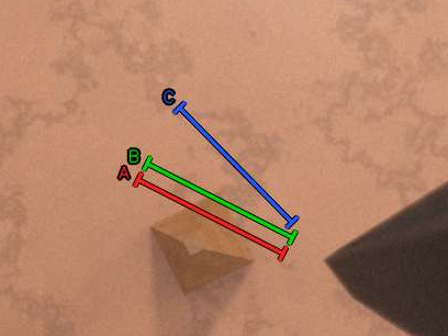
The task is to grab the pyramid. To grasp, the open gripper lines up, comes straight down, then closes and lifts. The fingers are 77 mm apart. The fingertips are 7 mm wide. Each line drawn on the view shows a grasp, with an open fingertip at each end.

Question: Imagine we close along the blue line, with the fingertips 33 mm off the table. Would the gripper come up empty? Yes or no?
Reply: Yes
